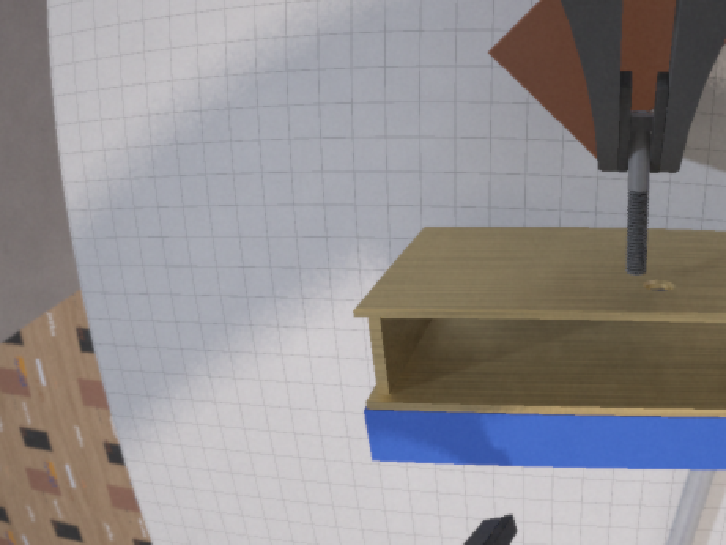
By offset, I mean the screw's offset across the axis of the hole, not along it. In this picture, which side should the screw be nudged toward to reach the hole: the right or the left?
It should be nudged toward the right.
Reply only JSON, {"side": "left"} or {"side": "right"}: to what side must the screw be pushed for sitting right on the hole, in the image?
{"side": "right"}
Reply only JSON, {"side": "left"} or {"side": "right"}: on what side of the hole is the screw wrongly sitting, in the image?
{"side": "left"}
